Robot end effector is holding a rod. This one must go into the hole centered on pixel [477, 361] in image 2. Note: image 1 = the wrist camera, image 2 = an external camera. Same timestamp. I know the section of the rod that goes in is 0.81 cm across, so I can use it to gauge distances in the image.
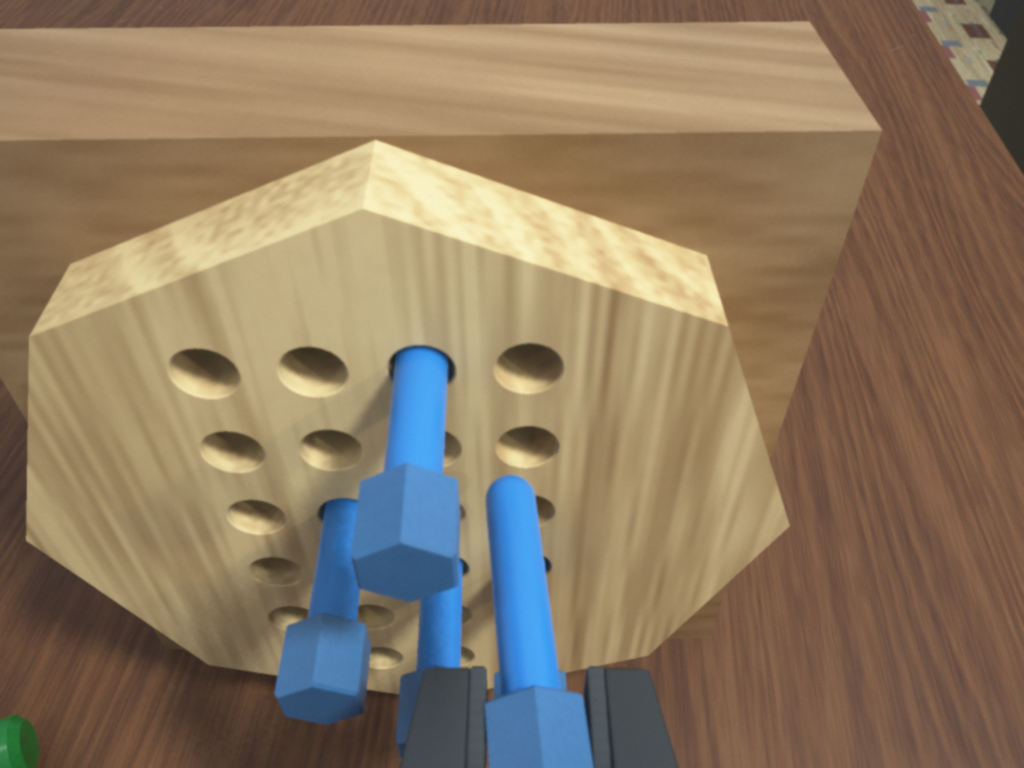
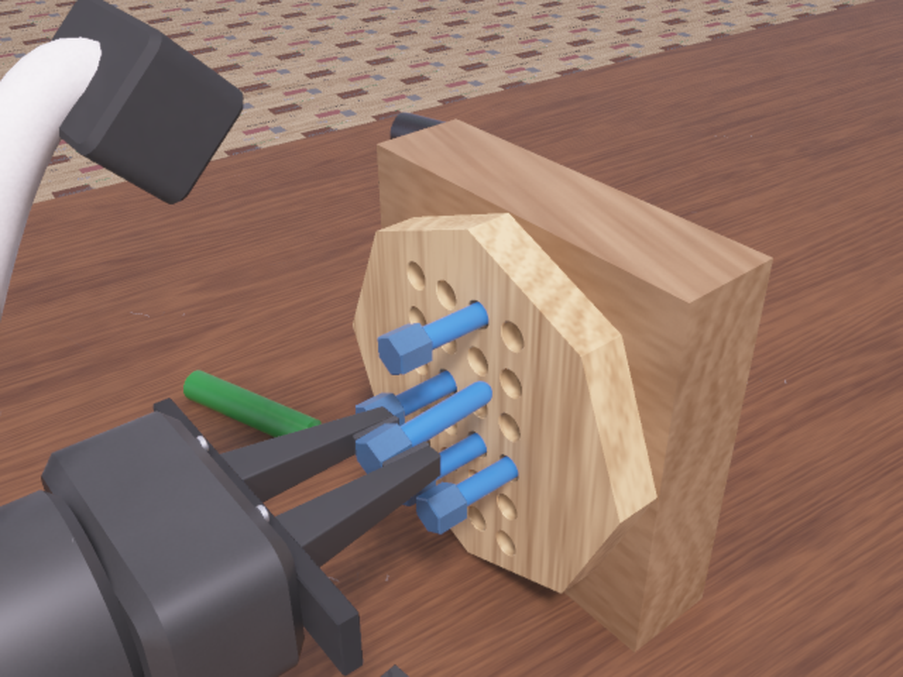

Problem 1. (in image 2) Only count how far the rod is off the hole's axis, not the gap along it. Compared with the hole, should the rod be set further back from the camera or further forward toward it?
Further back

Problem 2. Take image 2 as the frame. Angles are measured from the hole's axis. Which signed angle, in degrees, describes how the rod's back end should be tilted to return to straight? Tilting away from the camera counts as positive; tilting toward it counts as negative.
+2.5°

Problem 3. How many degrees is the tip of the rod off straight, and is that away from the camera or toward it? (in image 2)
2.5°, away from the camera

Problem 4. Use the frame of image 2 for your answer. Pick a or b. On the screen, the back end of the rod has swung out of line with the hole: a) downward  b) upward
a

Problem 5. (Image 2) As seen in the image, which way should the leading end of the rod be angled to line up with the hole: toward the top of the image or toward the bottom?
bottom

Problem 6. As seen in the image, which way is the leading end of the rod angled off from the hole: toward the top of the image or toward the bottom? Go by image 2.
top

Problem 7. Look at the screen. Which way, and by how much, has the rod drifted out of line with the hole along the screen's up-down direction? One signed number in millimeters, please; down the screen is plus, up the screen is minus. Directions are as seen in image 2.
+9.6 mm

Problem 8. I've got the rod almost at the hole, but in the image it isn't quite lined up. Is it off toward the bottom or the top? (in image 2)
bottom
